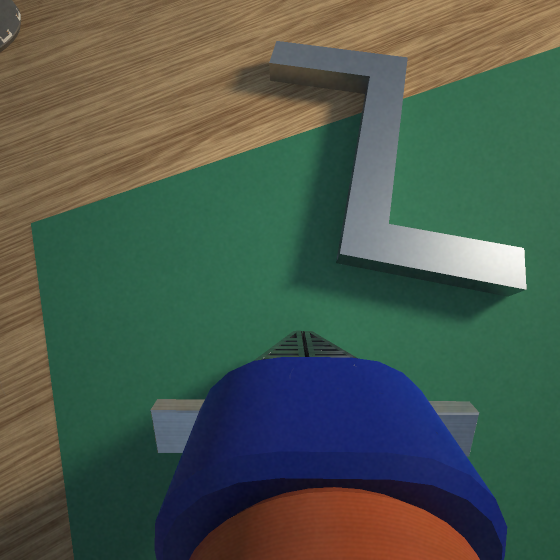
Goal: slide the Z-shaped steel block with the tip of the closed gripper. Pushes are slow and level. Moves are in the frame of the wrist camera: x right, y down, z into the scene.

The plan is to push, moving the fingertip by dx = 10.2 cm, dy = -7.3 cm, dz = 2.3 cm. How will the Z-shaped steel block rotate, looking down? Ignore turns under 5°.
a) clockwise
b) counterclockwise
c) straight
b

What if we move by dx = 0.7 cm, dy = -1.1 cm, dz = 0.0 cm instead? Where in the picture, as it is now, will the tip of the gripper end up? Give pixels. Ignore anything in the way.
[316, 321]

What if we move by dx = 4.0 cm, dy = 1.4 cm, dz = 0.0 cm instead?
[381, 371]

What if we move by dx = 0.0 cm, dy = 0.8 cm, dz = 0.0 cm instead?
[302, 359]
